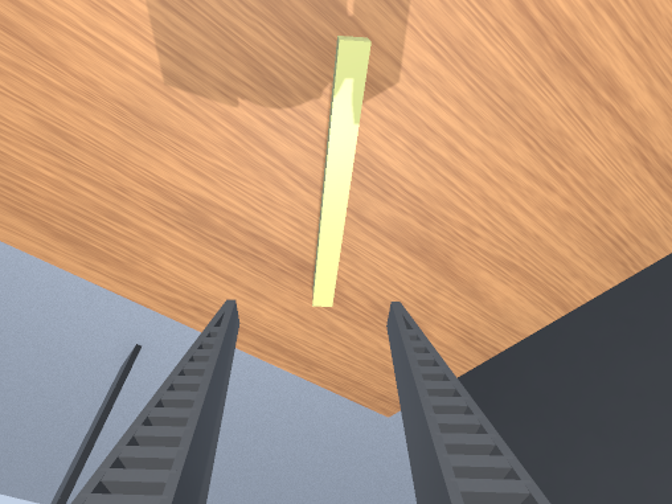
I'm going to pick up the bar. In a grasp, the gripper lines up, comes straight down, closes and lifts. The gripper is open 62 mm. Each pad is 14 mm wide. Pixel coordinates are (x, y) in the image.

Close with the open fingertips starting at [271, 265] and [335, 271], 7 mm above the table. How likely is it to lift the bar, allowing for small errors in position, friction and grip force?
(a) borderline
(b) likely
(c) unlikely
a
